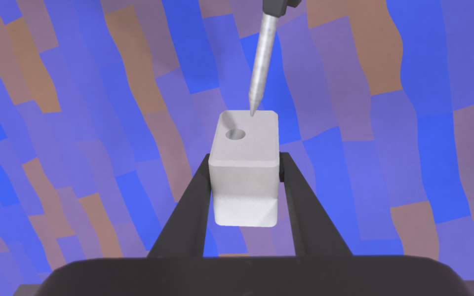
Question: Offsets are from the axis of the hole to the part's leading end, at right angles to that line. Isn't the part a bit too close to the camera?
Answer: Yes
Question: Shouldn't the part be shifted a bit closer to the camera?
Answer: No
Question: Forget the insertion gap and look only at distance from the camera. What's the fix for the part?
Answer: Move it away from the camera.
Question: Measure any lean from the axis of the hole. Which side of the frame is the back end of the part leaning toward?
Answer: Right
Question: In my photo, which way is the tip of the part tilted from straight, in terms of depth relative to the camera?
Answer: Toward the camera
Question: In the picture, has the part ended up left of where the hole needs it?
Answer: No
